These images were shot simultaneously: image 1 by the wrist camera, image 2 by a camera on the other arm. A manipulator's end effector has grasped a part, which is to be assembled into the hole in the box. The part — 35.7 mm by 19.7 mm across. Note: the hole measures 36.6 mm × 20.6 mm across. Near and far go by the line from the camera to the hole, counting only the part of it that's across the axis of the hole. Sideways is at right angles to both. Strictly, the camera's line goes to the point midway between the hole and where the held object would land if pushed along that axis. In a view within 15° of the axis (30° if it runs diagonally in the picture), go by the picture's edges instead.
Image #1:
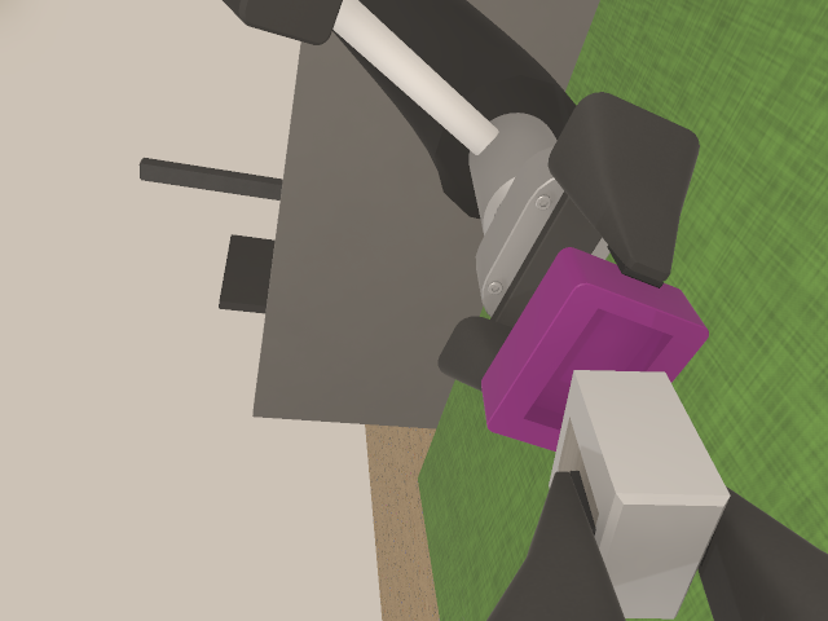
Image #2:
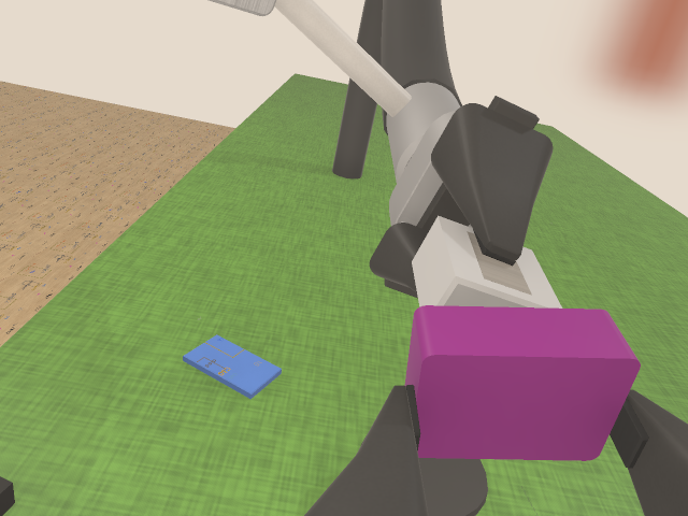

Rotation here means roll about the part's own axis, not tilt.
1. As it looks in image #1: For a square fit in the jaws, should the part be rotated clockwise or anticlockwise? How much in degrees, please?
Anticlockwise, 2 degrees
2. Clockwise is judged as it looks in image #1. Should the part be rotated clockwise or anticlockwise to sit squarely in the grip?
Anticlockwise
